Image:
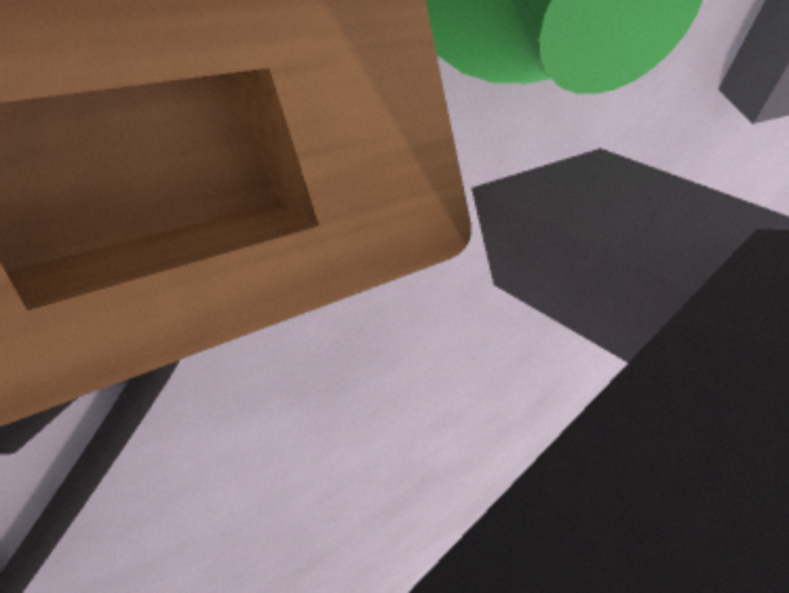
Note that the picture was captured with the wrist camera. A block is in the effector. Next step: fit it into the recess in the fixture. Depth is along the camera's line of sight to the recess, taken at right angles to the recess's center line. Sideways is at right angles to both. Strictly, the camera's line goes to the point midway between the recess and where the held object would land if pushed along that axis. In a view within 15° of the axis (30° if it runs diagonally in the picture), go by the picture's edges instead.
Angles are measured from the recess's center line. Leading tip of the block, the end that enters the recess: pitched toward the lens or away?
Away
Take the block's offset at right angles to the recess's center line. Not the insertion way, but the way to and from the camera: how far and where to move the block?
48.1 mm closer to the camera
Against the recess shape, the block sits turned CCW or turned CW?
CCW
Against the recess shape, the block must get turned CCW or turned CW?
CW
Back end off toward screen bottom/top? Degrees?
Toward screen bottom, 2°
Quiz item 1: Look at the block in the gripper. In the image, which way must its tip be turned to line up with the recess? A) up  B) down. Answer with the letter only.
B
